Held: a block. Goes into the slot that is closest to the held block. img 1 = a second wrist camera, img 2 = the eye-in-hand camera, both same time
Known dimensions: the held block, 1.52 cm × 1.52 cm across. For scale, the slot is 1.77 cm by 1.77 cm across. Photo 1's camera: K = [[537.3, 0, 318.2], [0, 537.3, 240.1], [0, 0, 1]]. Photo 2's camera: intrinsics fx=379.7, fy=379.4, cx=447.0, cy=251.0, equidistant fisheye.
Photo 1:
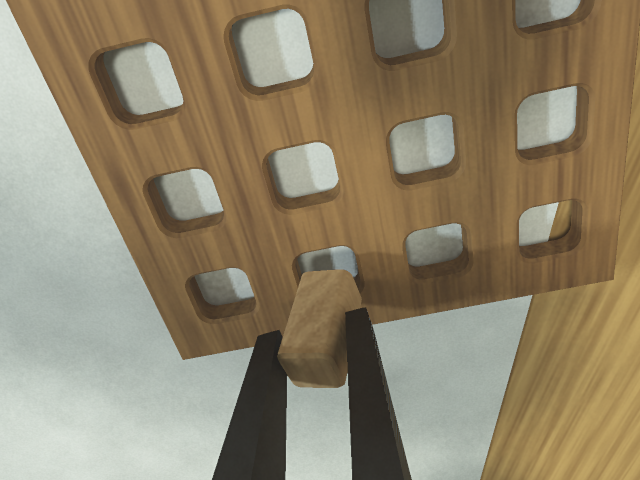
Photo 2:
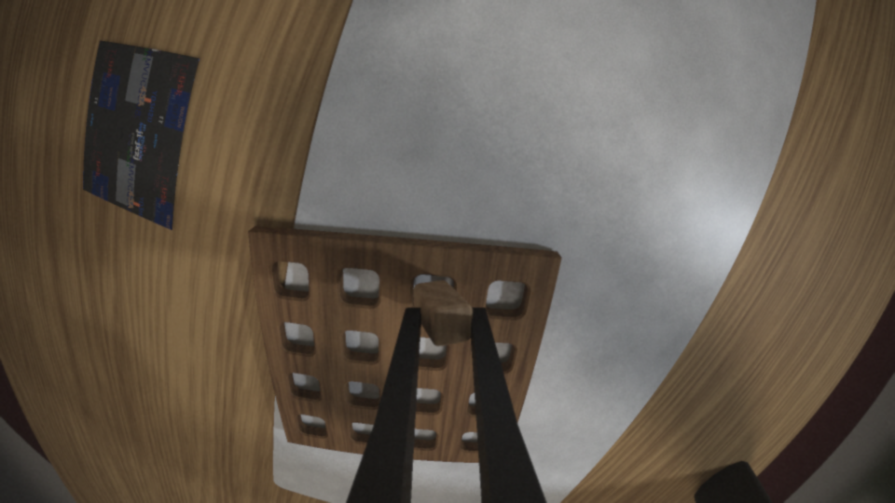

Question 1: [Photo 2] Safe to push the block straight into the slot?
No. Tilt the block's back end 17 degrees left and 10 degrees farther from the camera, pivoting on its tip. Turn it 5 degrees clockwise, as seen from its back end. Then push it straight in.

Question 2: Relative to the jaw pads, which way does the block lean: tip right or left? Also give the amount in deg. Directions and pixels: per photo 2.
left, 17 degrees
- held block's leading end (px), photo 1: [332, 285]
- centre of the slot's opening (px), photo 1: [328, 275]
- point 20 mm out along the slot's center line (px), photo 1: [332, 320]
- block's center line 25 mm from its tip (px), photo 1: [313, 359]
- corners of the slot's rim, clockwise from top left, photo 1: [292, 257], [352, 245], [363, 293], [306, 304]
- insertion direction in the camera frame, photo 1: [-0.04, -0.54, 0.84]
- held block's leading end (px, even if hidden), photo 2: [431, 298]
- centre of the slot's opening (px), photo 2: [433, 295]
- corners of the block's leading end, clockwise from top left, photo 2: [414, 285], [445, 281], [446, 310], [416, 314]
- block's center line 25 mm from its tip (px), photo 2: [449, 321]
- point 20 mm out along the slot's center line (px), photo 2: [431, 320]
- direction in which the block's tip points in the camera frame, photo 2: [-0.30, -0.23, 0.93]
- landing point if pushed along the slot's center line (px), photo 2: [431, 293]
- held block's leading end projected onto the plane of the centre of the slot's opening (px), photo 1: [331, 277]

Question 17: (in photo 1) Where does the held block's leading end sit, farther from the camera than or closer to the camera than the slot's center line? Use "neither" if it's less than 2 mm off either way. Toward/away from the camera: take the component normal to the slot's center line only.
neither
